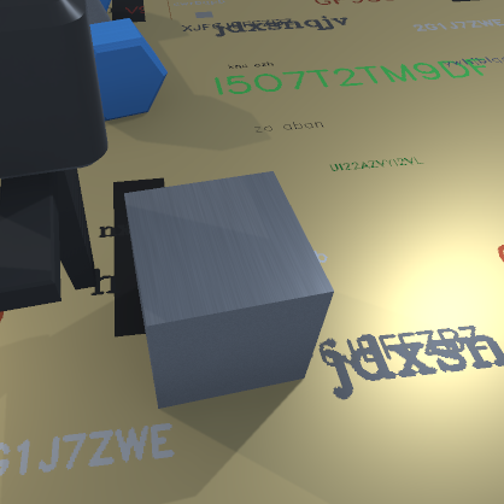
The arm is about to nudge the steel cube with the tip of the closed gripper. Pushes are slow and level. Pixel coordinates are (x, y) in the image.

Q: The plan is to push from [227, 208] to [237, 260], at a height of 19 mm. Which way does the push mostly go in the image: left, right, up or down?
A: down

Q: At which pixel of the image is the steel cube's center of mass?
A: [216, 288]

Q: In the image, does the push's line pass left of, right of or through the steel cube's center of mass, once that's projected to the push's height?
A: Right of it

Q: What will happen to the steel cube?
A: It slides, and turns clockwise by about 15° (seen from above).
